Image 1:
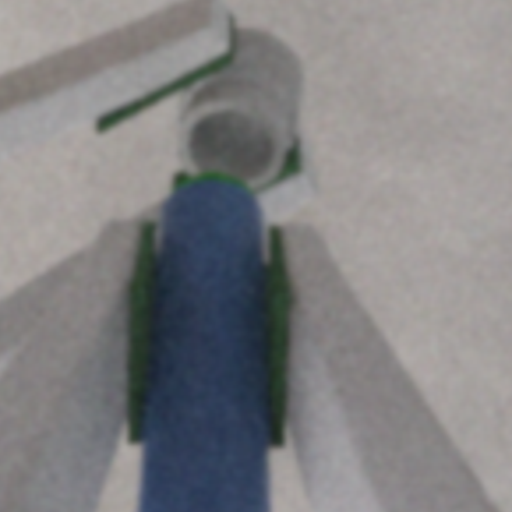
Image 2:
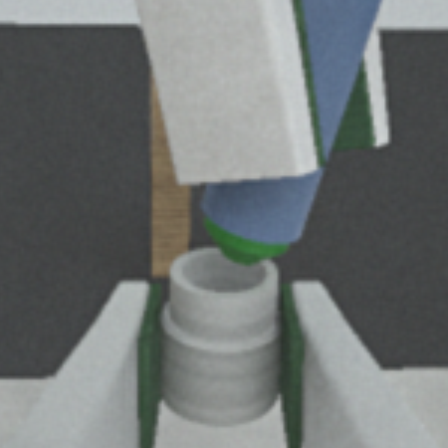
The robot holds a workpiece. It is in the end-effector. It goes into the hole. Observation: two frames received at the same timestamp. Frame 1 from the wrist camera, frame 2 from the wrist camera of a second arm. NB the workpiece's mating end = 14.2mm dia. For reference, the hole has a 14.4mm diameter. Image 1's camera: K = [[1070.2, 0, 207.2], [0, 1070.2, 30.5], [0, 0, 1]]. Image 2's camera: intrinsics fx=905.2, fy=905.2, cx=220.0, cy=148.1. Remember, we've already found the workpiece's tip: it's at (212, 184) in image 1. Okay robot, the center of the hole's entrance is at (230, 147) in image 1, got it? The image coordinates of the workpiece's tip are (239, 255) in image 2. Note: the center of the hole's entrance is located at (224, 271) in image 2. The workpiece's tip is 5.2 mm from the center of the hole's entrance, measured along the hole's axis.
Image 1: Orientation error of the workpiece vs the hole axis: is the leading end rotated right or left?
Left

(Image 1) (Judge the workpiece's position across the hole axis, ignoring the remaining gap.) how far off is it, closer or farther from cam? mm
farther, 4.3 mm

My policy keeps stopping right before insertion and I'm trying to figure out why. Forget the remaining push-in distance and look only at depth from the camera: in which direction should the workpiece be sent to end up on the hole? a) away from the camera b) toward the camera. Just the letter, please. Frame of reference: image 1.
b

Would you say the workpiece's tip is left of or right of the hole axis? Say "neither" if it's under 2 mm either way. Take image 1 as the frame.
neither

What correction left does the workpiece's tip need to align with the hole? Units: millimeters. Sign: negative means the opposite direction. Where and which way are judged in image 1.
-1.4

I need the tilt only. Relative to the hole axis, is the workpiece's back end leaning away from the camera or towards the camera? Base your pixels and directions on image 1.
Away

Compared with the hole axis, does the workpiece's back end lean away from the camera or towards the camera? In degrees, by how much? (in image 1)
10.3° away
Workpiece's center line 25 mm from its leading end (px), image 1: (209, 311)
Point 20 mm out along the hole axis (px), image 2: (229, 160)
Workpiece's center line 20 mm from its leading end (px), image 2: (275, 144)
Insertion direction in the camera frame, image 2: [-0.04, 0.94, 0.35]
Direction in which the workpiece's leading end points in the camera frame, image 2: [-0.27, 0.90, 0.34]
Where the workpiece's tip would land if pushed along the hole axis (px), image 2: (237, 283)
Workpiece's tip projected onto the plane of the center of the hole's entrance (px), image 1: (217, 166)
